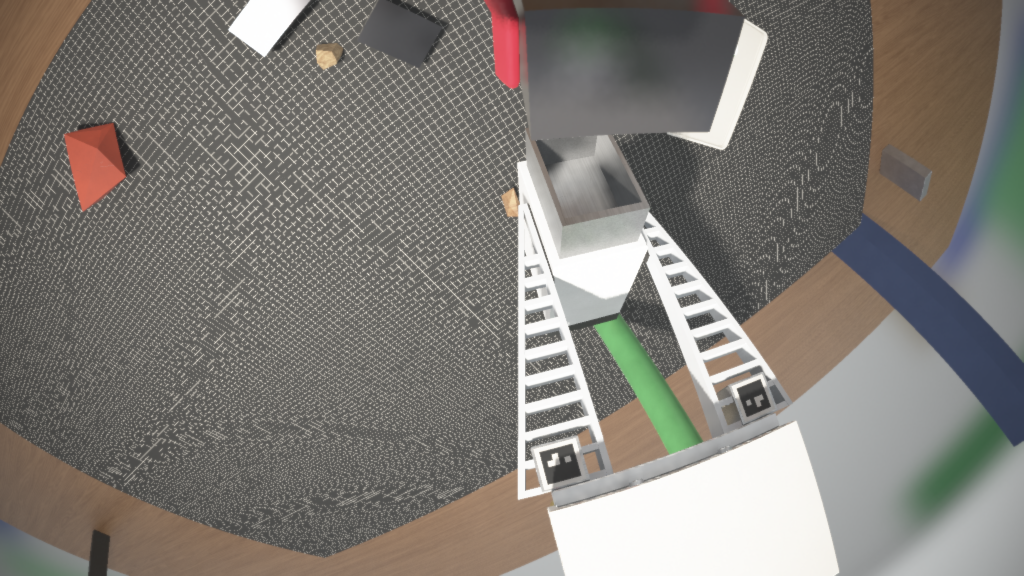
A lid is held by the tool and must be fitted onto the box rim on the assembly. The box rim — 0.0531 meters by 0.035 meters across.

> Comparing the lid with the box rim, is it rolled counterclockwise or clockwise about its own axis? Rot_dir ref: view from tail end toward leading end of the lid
clockwise
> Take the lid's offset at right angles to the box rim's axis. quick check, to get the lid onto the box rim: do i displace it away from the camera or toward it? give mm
away from the camera, 19.1 mm
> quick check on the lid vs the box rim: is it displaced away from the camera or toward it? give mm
toward the camera, 19.1 mm
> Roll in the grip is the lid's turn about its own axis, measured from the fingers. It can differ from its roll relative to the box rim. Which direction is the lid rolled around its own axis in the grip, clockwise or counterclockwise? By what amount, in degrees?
30 degrees clockwise
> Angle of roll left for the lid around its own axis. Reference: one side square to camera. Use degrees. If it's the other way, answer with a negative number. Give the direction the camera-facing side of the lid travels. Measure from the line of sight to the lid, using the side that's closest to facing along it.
-15
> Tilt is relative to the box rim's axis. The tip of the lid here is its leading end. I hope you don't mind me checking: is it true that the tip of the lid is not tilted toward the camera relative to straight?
No
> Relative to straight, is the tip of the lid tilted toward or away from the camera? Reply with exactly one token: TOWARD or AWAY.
TOWARD
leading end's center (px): [595, 64]
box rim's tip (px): [584, 164]
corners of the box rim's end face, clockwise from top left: [525, 128], [601, 115], [650, 207], [562, 226]
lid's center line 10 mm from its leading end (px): [597, 31]
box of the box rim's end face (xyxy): [525, 115, 650, 226]
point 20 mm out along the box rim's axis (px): [588, 128]
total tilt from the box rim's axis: 3 degrees
